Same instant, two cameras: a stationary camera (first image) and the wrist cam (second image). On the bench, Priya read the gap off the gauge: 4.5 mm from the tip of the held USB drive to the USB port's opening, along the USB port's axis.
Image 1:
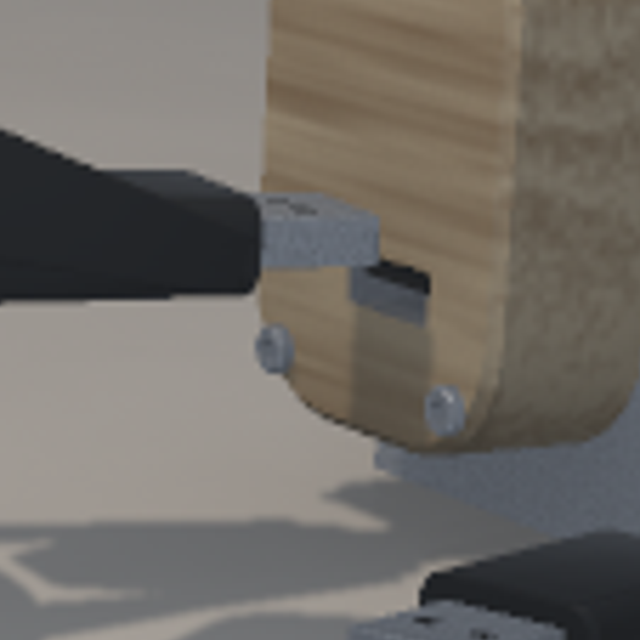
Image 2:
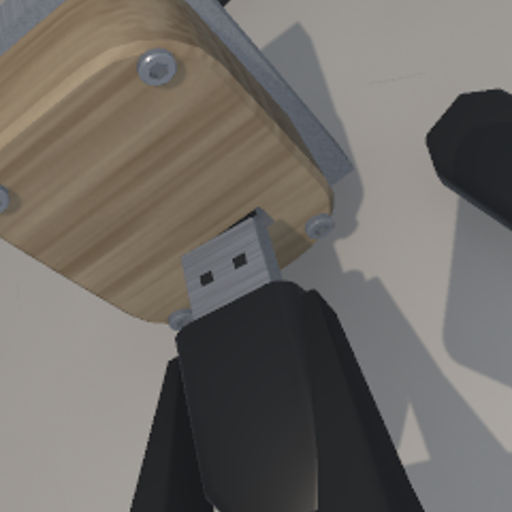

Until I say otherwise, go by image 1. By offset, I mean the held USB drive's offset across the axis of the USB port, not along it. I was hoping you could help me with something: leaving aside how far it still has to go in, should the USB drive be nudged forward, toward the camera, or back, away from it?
back
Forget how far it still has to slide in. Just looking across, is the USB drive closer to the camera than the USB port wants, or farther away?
closer
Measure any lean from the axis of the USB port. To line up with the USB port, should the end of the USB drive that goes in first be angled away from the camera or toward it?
away
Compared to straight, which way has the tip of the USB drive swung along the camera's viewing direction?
Toward the camera
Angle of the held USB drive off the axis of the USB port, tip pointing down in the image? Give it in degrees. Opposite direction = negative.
+1.3
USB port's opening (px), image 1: (388, 287)
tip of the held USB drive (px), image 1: (349, 228)
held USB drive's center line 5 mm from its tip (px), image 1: (295, 229)
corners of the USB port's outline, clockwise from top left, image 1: (349, 247), (430, 273), (427, 328), (347, 301)
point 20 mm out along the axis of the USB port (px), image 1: (188, 299)
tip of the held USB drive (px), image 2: (223, 242)
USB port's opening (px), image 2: (233, 237)
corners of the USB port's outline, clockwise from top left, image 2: (190, 253), (259, 205), (275, 221), (209, 267)
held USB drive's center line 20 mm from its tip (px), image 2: (255, 369)
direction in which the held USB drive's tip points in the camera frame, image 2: [-0.17, -0.69, 0.71]
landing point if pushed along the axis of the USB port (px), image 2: (214, 220)
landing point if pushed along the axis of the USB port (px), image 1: (393, 226)
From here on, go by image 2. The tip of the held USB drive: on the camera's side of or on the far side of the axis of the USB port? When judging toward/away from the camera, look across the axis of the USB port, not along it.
camera's side
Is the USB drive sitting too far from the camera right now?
No
